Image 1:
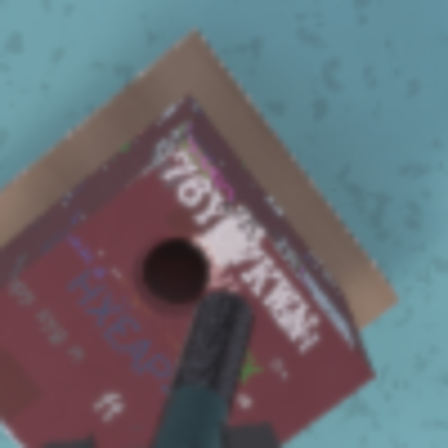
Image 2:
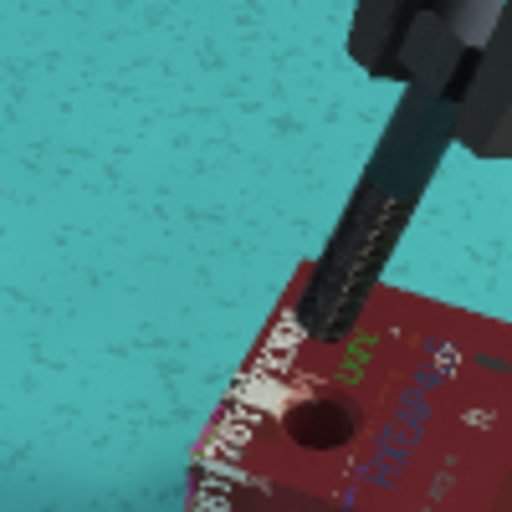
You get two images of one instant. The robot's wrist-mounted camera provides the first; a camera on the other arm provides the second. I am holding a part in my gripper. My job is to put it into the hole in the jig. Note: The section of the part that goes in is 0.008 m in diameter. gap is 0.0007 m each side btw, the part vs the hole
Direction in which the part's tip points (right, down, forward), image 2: [-0.36, 0.64, 0.67]
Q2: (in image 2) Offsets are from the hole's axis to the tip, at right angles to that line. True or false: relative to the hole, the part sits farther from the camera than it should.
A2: True
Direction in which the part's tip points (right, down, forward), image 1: [0.15, -0.56, 0.82]
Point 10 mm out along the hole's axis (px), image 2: [327, 360]
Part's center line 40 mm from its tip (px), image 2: [445, 83]
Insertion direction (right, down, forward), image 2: [-0.12, 0.70, 0.70]
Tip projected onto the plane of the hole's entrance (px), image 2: [313, 378]
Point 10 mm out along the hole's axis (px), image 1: [176, 292]
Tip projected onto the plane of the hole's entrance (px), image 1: [223, 296]
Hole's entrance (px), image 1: [177, 274]
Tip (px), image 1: [225, 316]
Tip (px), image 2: [321, 321]
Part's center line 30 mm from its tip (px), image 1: [188, 436]
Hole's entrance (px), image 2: [318, 416]
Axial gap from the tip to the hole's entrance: 10 mm
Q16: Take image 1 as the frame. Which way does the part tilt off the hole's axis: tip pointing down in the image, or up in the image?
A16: Up
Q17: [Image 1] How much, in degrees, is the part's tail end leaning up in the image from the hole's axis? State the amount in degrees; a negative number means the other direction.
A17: -11
